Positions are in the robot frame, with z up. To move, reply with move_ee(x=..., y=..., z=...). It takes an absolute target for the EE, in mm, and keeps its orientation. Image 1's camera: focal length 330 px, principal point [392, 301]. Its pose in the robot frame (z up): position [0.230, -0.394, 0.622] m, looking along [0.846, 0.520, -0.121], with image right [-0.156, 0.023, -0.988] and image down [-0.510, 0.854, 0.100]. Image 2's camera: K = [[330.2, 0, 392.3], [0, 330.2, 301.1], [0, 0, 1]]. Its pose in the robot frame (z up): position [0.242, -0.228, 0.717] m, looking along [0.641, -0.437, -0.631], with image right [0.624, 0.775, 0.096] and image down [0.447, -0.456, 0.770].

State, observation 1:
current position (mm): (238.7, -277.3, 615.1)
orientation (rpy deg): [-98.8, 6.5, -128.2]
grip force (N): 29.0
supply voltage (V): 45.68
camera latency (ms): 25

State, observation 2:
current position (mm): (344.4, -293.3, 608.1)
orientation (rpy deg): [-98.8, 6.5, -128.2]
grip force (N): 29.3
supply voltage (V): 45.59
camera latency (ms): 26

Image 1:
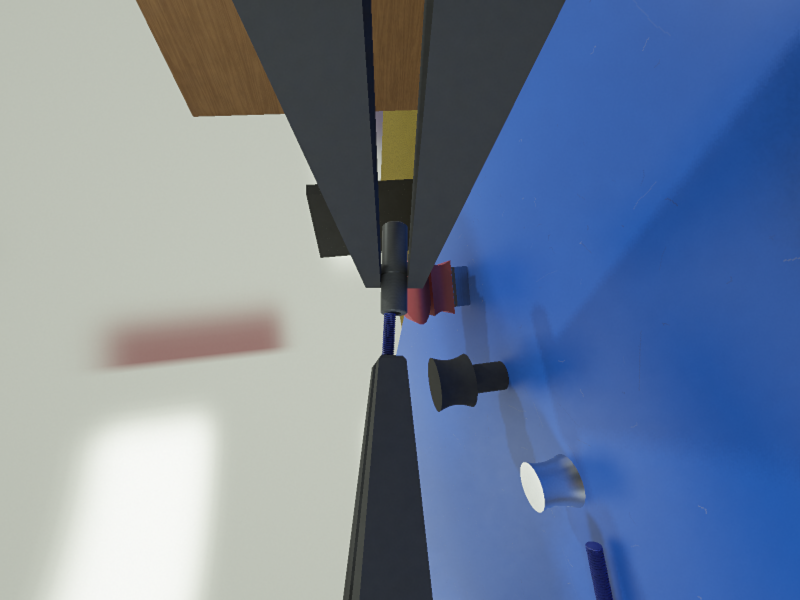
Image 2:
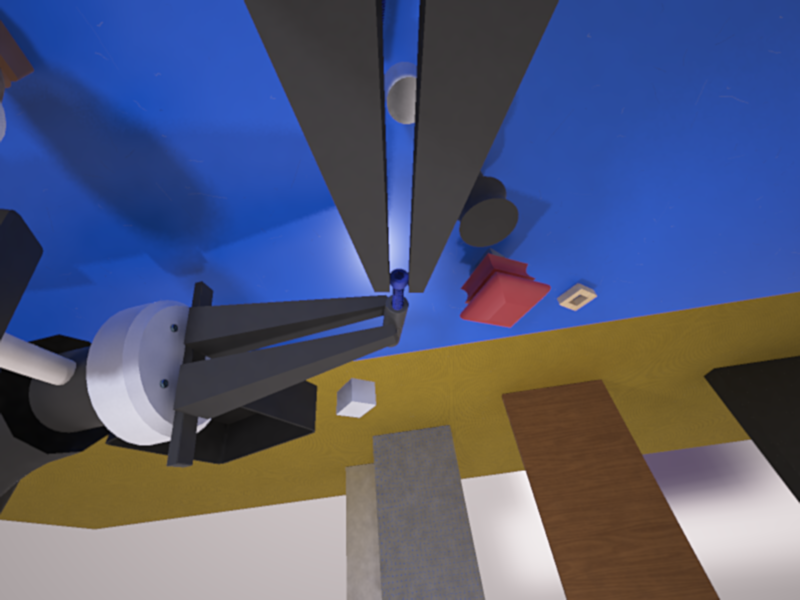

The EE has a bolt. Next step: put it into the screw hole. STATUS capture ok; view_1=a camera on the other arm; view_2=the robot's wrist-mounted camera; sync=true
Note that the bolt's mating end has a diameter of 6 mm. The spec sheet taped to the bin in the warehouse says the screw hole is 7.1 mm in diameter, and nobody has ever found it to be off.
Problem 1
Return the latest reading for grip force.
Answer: 29.3 N
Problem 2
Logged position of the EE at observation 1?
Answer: (238.7, -277.3, 615.1)
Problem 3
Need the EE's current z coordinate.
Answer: 608.1
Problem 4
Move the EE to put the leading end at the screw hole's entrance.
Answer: move_ee(x=344.7, y=-293.4, z=606.2)
